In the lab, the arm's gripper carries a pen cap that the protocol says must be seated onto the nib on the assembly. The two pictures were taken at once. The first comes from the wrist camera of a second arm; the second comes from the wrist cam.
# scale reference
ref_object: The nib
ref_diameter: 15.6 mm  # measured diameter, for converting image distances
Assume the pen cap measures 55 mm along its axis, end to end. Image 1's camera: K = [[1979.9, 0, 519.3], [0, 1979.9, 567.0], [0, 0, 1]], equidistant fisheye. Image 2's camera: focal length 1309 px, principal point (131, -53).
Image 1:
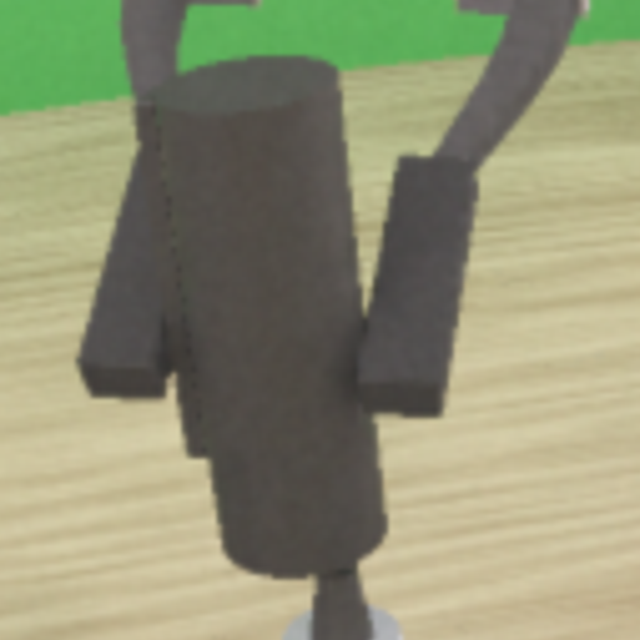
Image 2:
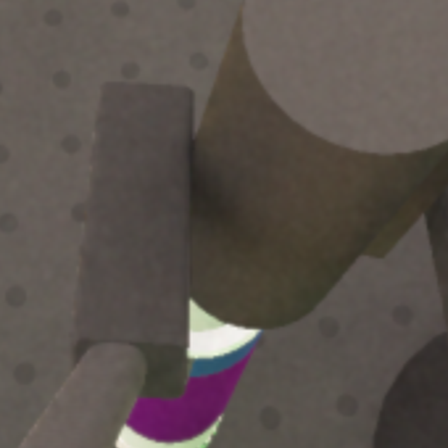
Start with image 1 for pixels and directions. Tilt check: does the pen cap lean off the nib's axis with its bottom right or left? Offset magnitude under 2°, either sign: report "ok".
Right
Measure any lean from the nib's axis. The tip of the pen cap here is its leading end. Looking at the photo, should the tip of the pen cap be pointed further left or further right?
It should be pointed further left.
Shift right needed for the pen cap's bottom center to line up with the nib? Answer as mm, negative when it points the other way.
3.4
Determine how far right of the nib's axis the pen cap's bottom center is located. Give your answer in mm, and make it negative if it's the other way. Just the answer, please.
-3.4
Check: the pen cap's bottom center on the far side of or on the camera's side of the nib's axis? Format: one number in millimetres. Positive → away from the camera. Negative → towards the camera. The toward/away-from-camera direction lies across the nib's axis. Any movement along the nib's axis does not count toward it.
4.7
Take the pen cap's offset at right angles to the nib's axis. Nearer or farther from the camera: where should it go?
nearer
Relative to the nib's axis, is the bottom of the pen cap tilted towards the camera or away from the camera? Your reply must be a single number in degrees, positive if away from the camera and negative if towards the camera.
-1.4
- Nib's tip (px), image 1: (336, 567)
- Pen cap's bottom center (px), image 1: (304, 536)
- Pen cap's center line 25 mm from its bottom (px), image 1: (278, 342)
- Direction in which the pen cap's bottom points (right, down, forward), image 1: [0.06, 0.85, 0.52]
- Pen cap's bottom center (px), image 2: (252, 241)
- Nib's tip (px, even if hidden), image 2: (212, 210)
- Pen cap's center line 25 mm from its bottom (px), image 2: (295, 165)
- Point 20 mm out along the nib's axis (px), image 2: (229, 146)
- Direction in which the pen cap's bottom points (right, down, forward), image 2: [-0.08, 0.48, 0.87]
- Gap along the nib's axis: 1.6 mm
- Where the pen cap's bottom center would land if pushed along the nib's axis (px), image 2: (251, 245)
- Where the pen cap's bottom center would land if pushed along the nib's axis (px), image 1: (305, 547)
